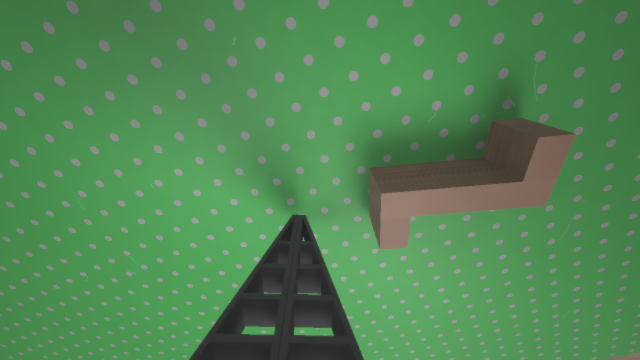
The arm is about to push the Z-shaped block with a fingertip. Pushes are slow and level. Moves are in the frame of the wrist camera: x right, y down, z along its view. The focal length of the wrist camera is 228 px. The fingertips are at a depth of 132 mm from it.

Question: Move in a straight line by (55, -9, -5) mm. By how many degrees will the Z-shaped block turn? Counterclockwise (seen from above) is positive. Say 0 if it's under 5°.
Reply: 6

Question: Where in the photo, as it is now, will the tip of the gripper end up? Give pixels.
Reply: (397, 209)

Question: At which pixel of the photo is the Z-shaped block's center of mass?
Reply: (449, 184)

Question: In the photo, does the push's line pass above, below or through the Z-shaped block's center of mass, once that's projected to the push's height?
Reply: Below it

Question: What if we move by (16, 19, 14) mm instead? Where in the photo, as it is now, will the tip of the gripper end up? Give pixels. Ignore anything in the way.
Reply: (325, 250)

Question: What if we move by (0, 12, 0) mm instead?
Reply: (298, 245)

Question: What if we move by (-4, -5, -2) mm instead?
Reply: (292, 215)
